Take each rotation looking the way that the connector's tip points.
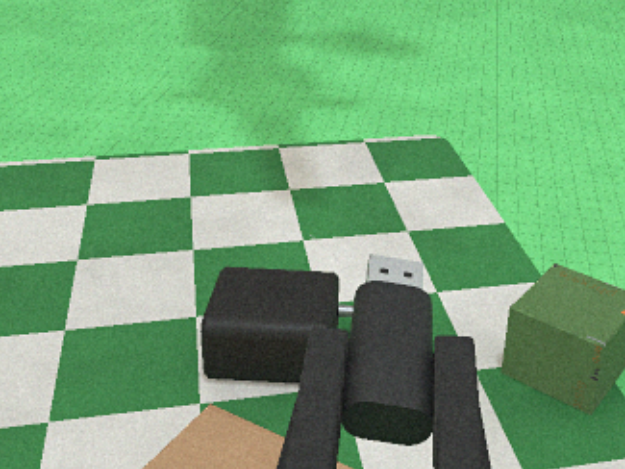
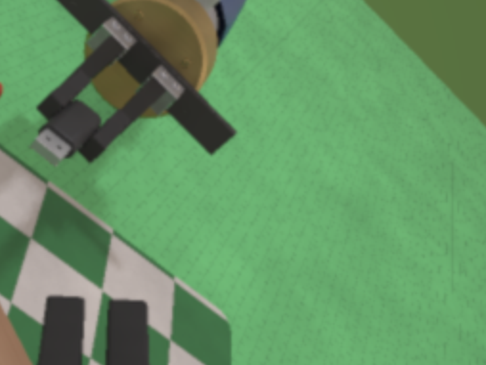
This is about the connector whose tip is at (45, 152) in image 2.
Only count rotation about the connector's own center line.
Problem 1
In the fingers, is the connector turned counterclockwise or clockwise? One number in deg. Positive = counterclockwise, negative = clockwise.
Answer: -8
